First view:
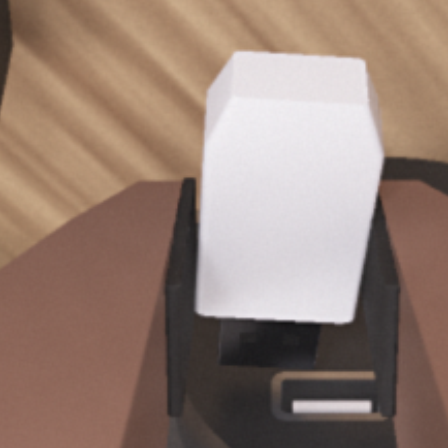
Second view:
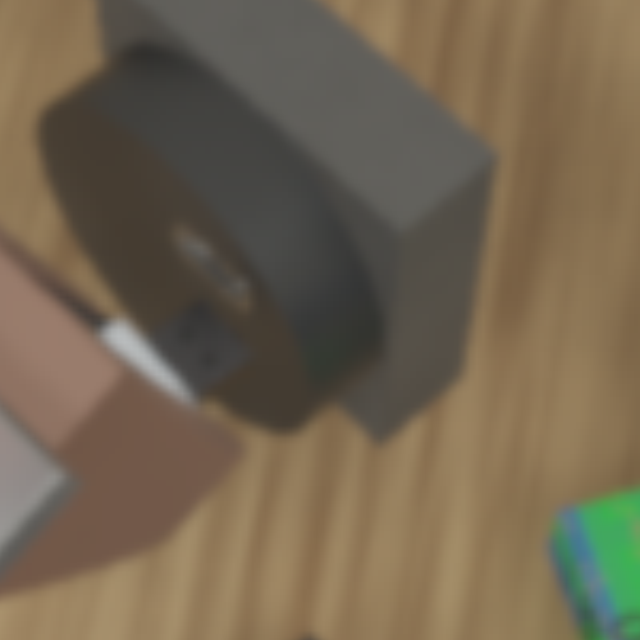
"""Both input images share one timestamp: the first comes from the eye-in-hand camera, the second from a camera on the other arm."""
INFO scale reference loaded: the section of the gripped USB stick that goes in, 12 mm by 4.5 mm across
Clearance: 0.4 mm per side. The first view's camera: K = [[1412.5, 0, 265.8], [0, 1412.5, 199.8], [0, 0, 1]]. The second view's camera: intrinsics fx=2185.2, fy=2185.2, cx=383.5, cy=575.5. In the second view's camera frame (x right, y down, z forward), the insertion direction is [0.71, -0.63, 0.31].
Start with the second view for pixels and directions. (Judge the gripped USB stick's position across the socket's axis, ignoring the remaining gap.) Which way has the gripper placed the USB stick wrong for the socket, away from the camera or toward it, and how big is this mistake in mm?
Toward the camera, 0.7 mm.
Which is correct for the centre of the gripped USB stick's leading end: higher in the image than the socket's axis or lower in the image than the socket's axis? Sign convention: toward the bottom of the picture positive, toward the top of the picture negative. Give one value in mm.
+8.7
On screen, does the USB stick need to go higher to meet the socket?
Yes
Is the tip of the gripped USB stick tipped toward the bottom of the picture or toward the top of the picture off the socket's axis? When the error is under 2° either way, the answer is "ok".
down
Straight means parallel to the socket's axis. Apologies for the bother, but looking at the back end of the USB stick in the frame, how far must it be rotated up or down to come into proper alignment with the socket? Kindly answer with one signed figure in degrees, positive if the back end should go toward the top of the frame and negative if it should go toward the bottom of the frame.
-4°
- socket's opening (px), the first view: (331, 395)
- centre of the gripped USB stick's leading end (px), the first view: (265, 354)
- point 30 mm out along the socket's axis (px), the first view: (340, 226)
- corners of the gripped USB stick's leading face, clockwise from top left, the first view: (217, 337), (313, 342), (314, 371), (216, 366)
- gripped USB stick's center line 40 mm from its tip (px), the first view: (296, 108)
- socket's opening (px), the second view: (212, 268)
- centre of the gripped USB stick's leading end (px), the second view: (228, 333)
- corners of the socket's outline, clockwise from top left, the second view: (181, 230), (242, 286), (243, 305), (183, 250)
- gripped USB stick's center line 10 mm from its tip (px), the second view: (173, 371)
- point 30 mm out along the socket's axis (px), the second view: (53, 393)
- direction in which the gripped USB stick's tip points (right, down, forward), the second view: [0.77, -0.57, 0.29]
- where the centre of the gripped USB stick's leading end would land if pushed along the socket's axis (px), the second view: (251, 314)
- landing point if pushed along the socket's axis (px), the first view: (265, 377)
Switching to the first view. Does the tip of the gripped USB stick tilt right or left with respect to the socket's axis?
left
